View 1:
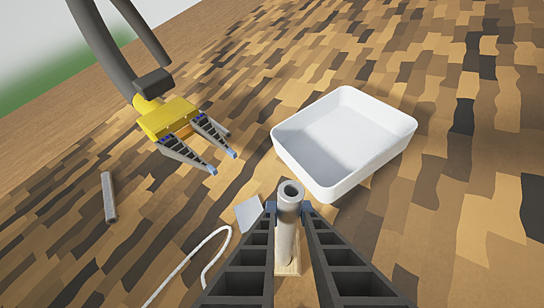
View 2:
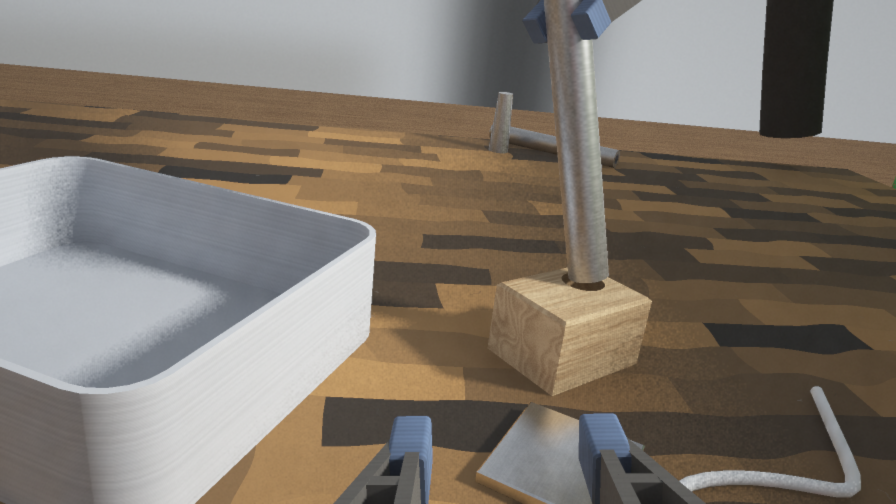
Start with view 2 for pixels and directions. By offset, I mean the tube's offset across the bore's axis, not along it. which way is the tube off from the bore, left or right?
right
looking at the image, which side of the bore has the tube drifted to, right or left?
right
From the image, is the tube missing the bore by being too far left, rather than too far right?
No
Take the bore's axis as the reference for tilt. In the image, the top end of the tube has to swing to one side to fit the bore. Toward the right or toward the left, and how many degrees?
Toward the right, 15°
